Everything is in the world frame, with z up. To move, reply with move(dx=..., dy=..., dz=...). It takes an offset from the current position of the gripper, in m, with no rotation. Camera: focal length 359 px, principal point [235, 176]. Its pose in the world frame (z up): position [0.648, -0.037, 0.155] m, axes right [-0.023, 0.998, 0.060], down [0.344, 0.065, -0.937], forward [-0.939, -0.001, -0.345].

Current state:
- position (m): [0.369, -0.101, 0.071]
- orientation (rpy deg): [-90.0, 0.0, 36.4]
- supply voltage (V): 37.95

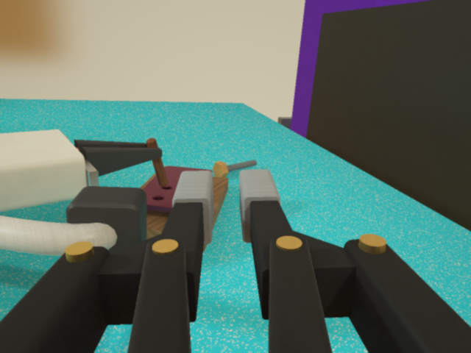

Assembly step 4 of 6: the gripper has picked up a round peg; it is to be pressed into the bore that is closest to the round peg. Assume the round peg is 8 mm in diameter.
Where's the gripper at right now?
[0.369, -0.101, 0.071]

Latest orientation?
[-90.0, 0.0, 36.4]
